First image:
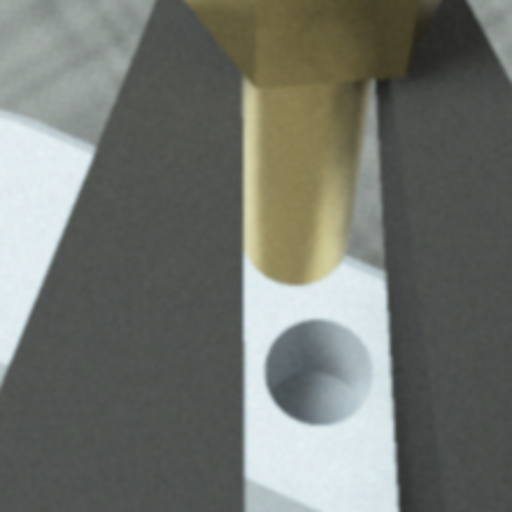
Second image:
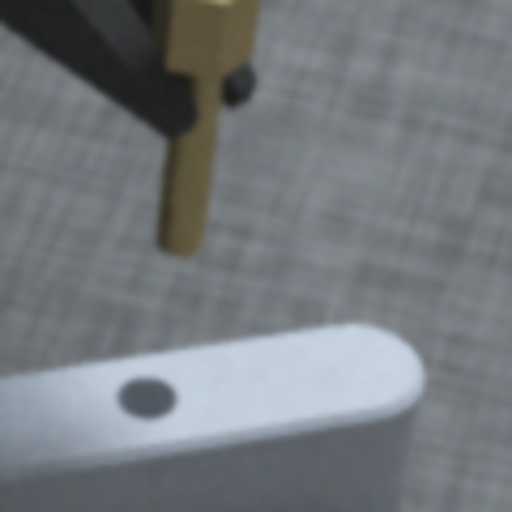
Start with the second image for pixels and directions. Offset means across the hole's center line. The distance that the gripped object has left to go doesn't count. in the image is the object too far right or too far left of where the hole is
too far right

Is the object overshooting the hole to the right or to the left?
right

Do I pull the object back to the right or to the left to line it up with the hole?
left

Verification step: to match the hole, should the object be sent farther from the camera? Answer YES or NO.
NO

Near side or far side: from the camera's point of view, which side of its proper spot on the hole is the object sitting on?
Far side

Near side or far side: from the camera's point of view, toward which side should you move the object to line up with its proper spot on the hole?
Near side
